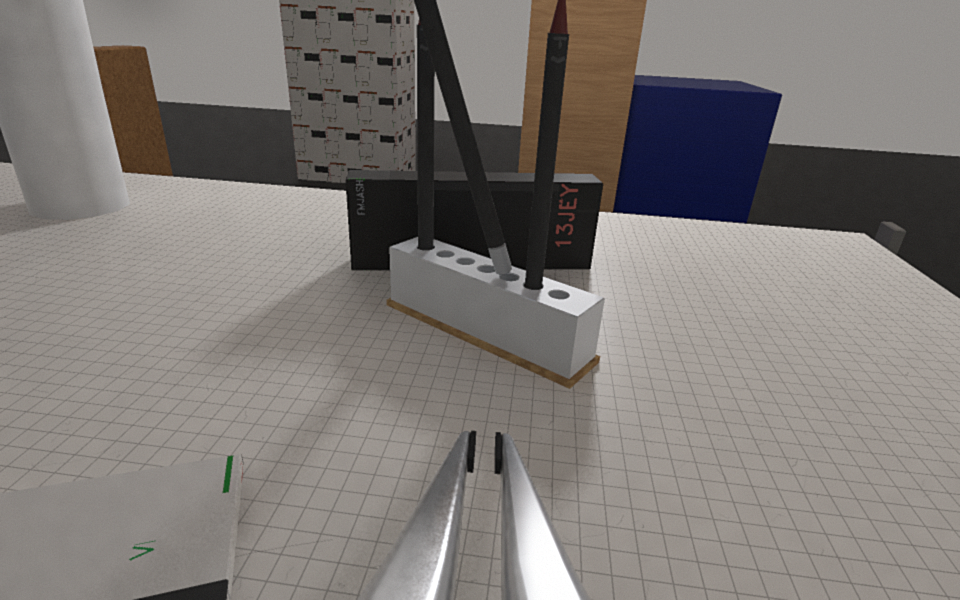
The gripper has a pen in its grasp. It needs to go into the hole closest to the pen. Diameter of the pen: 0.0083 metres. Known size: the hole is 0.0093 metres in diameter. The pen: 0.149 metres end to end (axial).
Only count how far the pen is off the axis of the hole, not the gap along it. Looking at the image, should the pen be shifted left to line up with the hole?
No

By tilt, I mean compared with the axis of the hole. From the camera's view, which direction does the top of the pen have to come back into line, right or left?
Right

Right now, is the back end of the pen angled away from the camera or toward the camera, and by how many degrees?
Toward the camera, 3 degrees

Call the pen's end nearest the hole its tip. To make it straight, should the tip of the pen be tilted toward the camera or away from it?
The tip should be tilted 3° toward the camera.

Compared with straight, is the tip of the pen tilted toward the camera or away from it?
The tip is tilted 3° away from the camera.
